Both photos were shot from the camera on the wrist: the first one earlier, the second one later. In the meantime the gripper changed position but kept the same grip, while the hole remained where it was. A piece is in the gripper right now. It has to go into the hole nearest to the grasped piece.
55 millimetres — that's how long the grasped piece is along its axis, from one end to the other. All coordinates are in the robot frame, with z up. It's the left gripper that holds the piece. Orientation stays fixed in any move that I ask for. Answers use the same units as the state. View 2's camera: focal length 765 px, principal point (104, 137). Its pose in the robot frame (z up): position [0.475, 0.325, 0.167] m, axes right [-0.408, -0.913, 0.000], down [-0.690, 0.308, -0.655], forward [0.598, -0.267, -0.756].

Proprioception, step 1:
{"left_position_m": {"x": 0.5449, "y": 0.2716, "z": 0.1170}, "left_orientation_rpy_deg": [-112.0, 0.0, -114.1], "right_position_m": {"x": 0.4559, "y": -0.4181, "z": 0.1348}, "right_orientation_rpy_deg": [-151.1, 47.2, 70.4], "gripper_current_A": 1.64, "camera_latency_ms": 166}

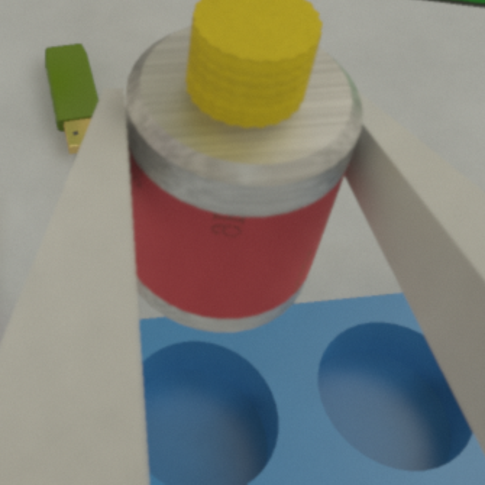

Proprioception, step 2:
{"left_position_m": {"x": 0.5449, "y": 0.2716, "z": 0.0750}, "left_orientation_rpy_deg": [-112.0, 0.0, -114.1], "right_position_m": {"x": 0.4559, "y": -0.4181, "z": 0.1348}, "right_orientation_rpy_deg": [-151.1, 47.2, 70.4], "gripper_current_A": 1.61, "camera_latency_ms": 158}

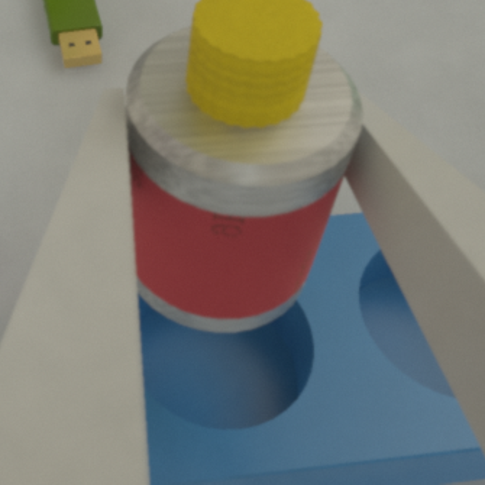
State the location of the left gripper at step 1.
{"x": 0.5449, "y": 0.2716, "z": 0.1170}
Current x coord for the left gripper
0.5449 m
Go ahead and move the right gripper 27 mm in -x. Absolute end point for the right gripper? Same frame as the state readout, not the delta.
{"x": 0.4289, "y": -0.4181, "z": 0.1348}
